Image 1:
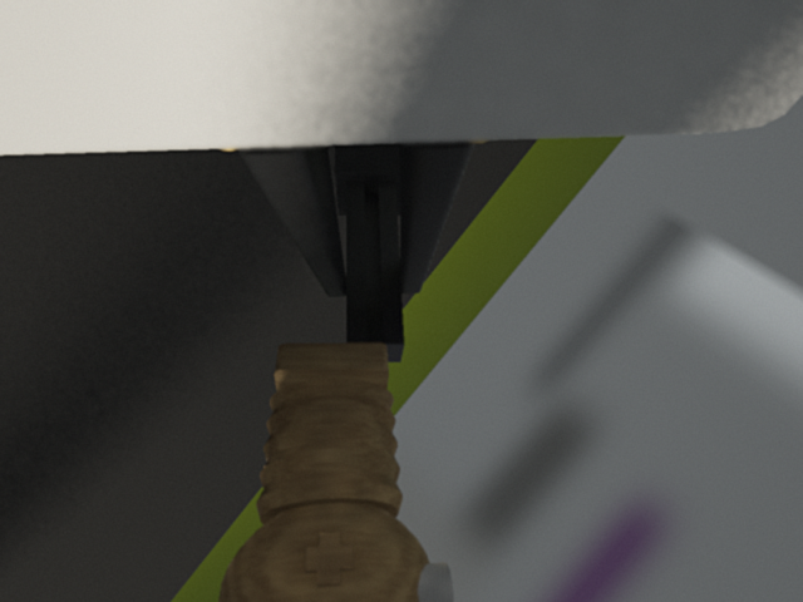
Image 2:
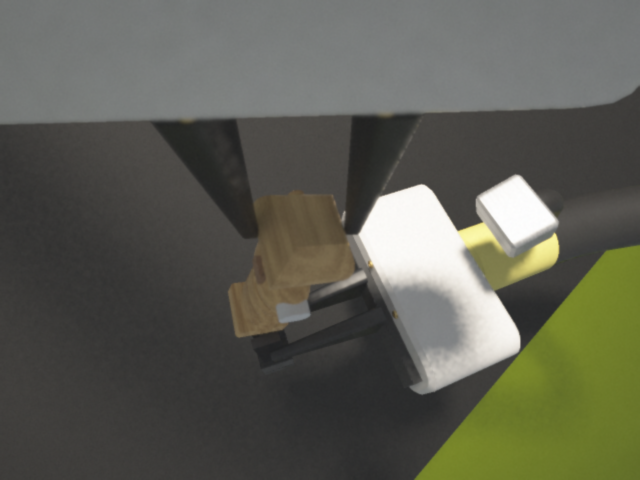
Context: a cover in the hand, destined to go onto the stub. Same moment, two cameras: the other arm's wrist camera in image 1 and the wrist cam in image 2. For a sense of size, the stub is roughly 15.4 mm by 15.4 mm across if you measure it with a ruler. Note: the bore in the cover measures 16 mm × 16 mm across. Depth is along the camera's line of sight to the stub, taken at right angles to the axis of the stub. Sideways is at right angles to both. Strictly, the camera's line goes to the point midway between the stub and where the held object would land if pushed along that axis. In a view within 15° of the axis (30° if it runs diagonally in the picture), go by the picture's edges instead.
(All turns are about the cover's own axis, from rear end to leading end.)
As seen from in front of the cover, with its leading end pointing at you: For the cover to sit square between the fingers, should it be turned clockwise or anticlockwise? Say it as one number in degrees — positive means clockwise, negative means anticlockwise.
-14
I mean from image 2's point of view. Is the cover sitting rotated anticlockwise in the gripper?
Yes
